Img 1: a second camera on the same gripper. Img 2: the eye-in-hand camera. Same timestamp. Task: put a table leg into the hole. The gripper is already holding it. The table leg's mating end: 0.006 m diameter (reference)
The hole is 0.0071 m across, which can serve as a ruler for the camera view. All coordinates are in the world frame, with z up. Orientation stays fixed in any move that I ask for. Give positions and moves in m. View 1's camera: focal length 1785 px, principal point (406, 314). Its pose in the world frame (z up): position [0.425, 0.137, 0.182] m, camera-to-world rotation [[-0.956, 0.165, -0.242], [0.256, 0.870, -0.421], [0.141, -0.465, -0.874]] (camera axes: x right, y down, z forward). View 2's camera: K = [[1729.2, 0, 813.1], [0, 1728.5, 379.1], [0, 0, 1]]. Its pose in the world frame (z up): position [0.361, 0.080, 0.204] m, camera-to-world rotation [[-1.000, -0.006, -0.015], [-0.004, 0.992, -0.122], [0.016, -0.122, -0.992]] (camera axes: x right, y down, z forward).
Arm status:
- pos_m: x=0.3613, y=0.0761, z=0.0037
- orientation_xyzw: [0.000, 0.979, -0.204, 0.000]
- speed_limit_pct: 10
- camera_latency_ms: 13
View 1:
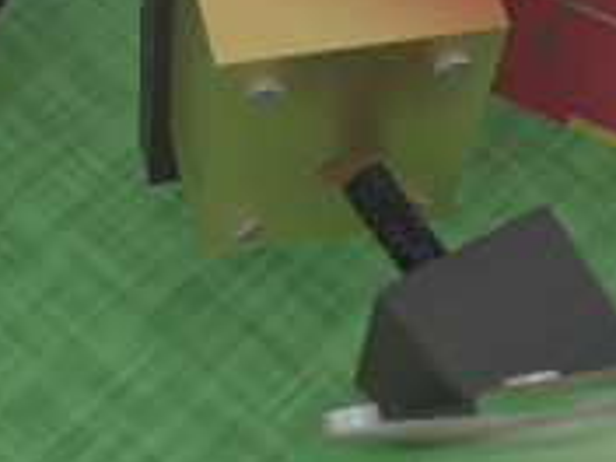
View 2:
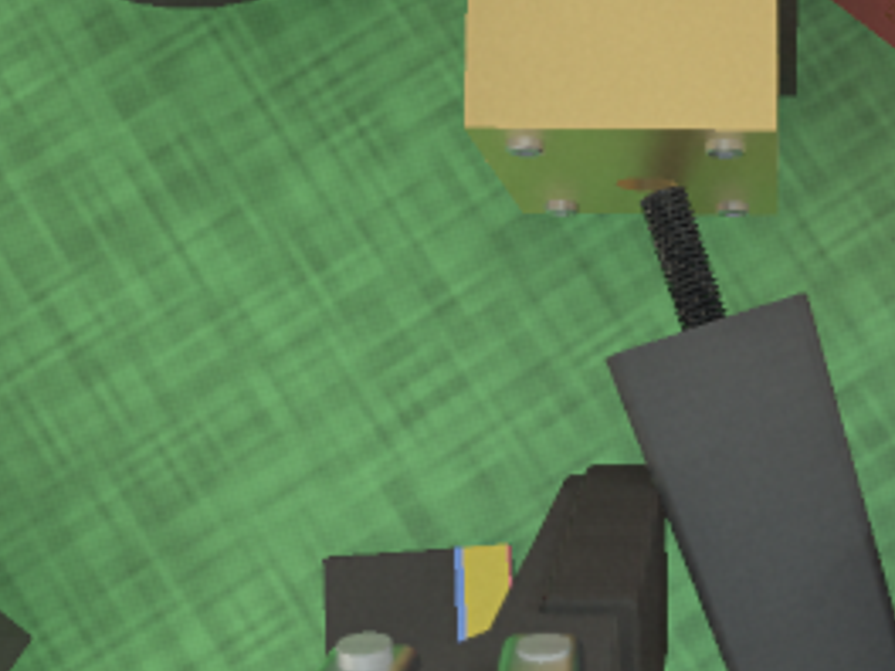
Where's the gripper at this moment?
x=0.3613, y=0.0761, z=0.0037
